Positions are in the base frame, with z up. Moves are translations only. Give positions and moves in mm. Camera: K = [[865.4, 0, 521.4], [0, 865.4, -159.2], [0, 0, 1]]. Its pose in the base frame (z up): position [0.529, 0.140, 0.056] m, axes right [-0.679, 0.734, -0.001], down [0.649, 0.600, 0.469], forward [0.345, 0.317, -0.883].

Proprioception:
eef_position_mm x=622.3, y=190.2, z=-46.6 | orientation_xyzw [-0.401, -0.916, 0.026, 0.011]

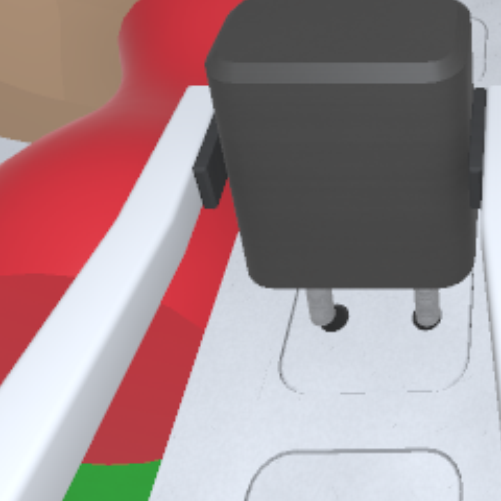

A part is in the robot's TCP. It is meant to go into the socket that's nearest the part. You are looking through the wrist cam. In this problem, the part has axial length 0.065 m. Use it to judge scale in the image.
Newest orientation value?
[-0.401, -0.916, 0.026, 0.011]
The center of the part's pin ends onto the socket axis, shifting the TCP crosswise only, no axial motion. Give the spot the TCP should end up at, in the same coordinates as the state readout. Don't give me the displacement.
x=624.4, y=188.0, z=-59.6
